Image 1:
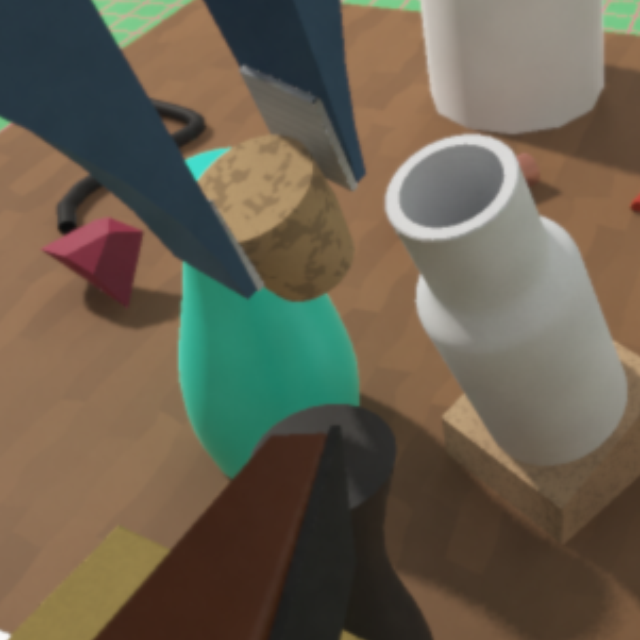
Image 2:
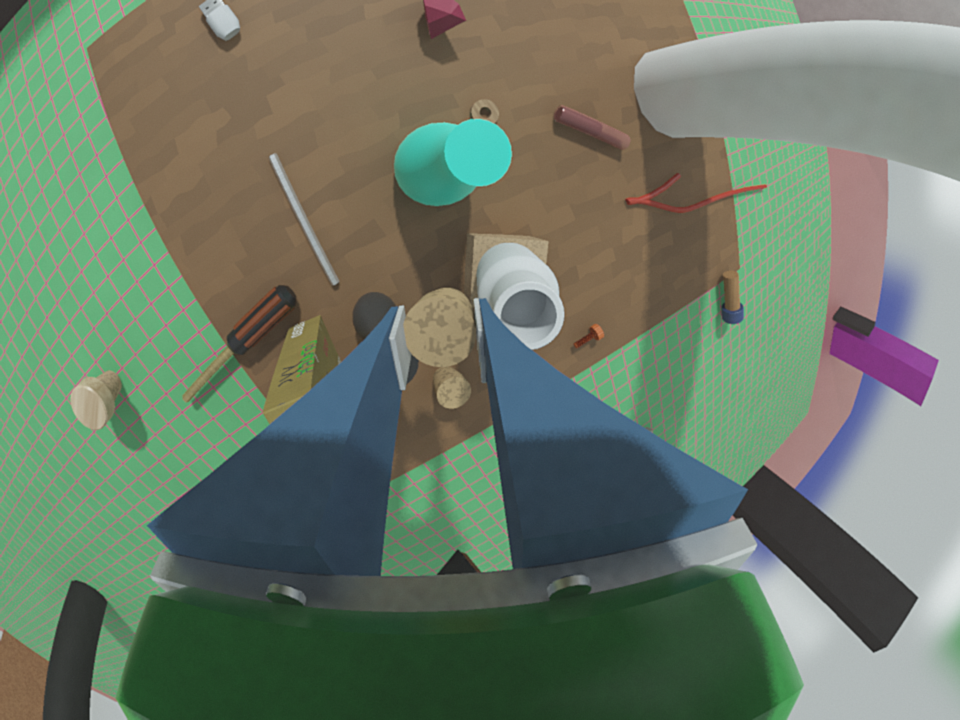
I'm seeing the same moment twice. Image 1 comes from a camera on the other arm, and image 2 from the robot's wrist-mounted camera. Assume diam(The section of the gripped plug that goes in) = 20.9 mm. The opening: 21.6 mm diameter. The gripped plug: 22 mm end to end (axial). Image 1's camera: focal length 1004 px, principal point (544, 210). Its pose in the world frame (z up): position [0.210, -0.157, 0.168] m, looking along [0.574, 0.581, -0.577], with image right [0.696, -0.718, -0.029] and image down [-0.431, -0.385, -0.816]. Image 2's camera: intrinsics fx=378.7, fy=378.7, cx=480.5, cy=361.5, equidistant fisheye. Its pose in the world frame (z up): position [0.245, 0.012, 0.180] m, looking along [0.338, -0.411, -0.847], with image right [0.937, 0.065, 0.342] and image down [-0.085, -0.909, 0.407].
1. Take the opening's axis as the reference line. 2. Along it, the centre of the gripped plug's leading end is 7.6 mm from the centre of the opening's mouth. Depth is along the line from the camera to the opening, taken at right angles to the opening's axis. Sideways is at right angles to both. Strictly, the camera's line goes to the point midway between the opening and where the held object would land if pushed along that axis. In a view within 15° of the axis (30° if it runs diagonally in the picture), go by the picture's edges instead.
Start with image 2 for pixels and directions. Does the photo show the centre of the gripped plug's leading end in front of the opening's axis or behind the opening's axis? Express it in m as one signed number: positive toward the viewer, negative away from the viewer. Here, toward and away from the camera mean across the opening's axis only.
0.0094

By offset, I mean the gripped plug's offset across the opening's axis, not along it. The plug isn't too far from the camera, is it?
No, it isn't.

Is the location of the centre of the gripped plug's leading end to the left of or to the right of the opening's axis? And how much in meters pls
Left, 0.0288 m

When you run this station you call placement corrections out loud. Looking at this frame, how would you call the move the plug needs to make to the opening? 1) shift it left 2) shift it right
2

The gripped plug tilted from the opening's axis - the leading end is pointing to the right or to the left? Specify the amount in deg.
Right, 3.4°
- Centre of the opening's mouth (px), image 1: (451, 184)
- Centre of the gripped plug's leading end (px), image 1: (311, 262)
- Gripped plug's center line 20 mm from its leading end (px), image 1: (256, 195)
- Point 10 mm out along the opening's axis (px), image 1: (433, 149)
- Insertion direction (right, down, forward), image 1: [0.25, 0.63, 0.73]
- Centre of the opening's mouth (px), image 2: (529, 317)
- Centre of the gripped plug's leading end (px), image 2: (447, 310)
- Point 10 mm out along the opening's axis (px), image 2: (532, 325)
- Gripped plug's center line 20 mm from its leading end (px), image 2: (440, 330)
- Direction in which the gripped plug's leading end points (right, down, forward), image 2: [0.04, -0.43, 0.90]
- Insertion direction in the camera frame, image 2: [-0.02, -0.41, 0.91]
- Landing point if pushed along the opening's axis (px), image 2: (449, 304)
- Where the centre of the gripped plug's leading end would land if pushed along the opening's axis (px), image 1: (329, 286)

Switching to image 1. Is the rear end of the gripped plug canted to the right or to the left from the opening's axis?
Left

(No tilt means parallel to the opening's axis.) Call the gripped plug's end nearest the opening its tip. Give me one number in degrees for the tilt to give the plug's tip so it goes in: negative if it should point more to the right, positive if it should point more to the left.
+2.7°
